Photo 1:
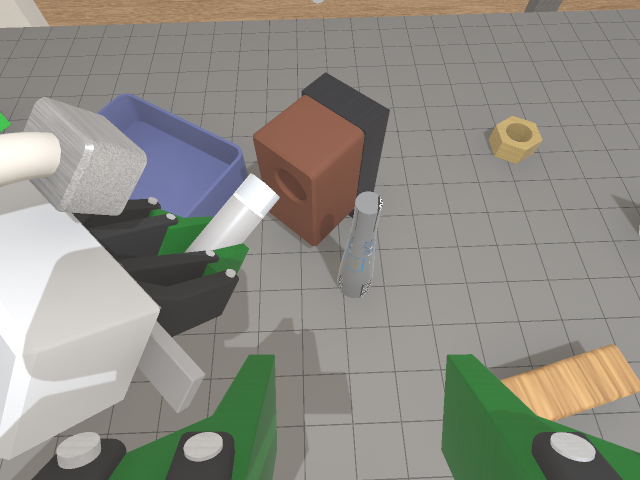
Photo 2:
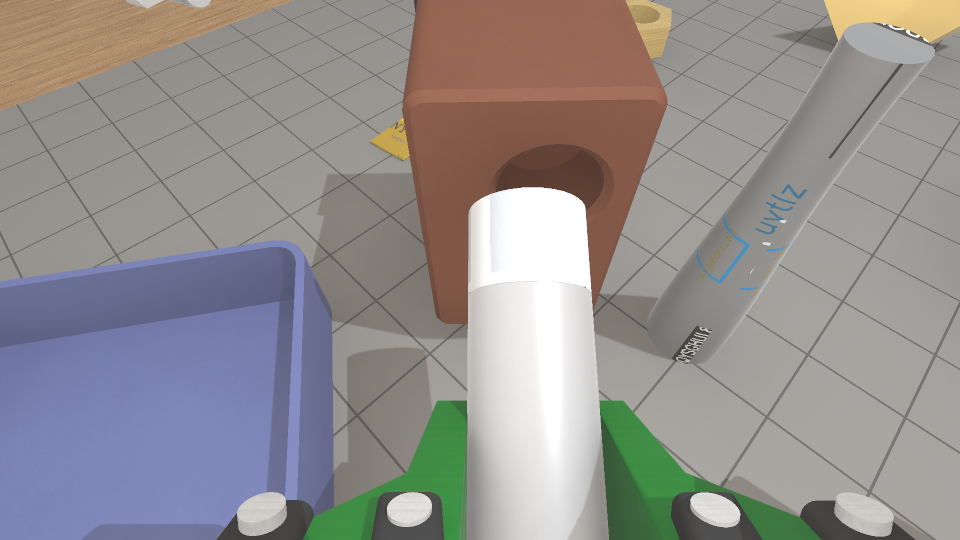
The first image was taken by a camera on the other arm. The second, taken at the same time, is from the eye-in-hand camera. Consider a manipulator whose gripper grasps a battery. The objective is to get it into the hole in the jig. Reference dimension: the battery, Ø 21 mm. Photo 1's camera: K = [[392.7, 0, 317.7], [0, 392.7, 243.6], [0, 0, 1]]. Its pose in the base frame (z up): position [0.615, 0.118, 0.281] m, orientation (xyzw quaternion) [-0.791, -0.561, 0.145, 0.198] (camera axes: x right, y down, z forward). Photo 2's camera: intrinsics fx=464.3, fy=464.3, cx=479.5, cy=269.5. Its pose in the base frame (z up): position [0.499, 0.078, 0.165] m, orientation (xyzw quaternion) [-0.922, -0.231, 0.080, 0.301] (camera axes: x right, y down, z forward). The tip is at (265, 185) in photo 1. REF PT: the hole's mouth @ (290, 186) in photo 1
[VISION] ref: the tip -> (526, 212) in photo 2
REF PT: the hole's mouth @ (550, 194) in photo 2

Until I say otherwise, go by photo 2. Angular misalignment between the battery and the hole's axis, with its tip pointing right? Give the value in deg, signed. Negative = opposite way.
4
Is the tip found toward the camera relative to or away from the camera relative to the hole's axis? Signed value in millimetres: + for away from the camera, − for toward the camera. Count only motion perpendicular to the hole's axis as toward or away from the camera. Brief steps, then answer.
Photo 2: tip at (526, 212), hole at (550, 194)
Photo 1: tip at (265, 185), hole at (290, 186)
Let g be the gap along the axis, d the offset away from photo 2's camera, and s the offset to the right in photo 2
s ≈ -5.0 mm
In photo 2 it looks 2.4 mm out along the axis: 0.71 g + 0.7 d + 0.02 s = 2.4
In photo 1 it looks -9.5 mm across the axis (down is positive): 0.64 d + 0.77 s = -9.5
Solving: g = 12.2 mm, d = -8.8 mm
Answer: -8.8
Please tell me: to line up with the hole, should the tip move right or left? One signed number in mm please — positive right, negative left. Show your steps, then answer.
Tip at (526, 212), hole at (550, 194)
Gap along the axis ≈ 12.3 mm
Pushed straight in, it lands at (521, 166)
Its miss has a component of 24.8 px left
Scale that way ≈ 4.95 px/mm
Offset = 24.8 / 4.95 = 5.0 mm
Answer: 5.0
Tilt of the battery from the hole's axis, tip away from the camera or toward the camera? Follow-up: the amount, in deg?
Toward, 19°
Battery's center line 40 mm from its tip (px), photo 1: (219, 240)
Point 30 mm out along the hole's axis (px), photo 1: (253, 219)
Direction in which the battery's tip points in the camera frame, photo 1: [0.64, -0.77, 0.03]
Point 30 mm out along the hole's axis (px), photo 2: (568, 317)
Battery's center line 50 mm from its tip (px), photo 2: (535, 517)
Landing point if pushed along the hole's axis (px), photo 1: (281, 172)
